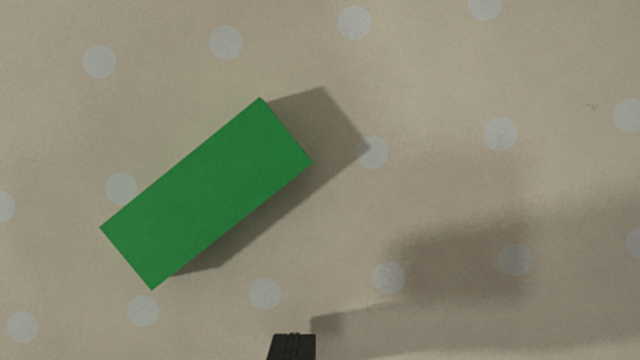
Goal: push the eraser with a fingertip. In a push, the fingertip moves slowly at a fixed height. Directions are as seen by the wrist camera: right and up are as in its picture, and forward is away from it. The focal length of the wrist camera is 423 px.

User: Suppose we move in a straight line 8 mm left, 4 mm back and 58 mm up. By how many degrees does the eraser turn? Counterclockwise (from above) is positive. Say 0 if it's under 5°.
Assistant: 27
